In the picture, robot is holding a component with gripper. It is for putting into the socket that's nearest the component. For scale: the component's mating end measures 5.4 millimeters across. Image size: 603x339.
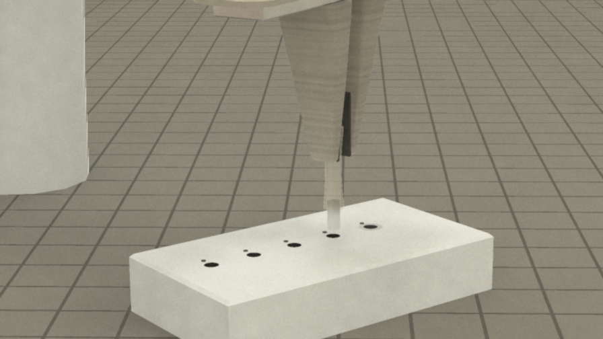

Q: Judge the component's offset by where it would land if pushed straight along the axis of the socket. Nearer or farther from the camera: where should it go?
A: farther
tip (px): (333, 228)
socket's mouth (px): (333, 235)
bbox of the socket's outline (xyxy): [326, 233, 340, 238]
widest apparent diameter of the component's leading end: 13 px
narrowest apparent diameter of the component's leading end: 4 px
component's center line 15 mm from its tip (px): (333, 194)
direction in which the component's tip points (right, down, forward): [0.02, 0.96, 0.27]
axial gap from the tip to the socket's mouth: 4 mm
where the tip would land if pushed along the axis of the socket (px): (333, 237)
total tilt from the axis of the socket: 1°
